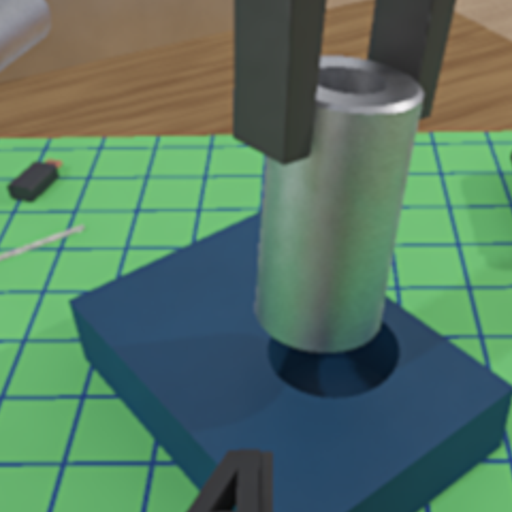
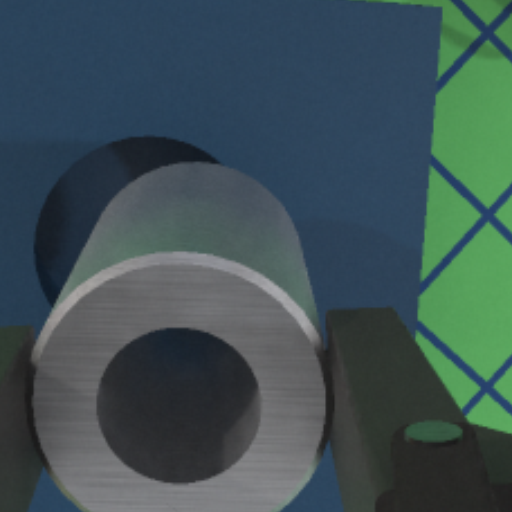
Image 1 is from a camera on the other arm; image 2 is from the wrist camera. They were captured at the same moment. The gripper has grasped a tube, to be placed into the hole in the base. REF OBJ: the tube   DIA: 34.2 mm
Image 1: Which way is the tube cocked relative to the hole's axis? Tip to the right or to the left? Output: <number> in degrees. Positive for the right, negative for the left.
-6.2
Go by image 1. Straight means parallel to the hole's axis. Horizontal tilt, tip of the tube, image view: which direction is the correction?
Right
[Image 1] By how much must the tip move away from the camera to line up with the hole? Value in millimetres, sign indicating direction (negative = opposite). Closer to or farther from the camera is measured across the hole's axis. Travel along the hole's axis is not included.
+4.3
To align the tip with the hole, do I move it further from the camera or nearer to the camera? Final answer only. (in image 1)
Further
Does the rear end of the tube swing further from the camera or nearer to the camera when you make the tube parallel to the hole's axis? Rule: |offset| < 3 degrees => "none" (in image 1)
Nearer
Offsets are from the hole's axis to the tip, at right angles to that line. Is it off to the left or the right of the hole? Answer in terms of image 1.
left
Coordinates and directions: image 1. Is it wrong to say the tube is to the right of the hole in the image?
Yes
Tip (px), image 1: (317, 312)
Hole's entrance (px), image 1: (333, 348)
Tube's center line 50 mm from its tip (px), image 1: (340, 140)
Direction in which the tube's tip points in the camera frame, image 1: [-0.09, 0.82, 0.57]
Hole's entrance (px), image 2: (146, 247)
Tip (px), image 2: (194, 269)
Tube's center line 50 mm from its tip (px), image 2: (183, 366)
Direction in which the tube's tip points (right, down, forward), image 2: [-0.10, -0.36, 0.93]
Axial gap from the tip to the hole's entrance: 18.0 mm
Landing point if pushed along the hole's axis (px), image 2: (181, 245)
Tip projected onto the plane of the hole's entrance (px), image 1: (318, 359)
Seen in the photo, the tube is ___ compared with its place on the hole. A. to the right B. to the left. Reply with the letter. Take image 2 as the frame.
A
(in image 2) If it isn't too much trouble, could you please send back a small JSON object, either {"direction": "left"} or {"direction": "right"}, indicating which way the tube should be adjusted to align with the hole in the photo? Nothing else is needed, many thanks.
{"direction": "left"}
